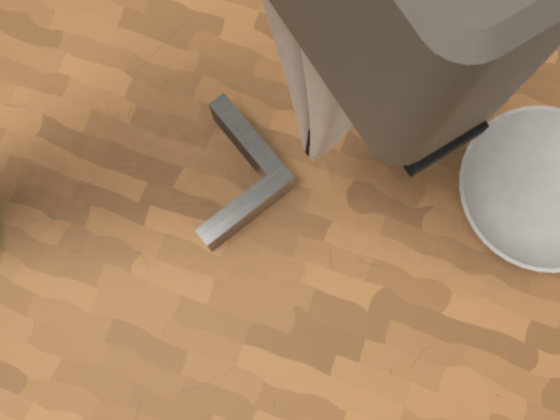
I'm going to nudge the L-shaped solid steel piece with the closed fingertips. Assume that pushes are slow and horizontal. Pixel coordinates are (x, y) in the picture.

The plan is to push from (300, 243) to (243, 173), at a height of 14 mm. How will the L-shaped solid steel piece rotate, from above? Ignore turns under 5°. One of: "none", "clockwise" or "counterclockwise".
none
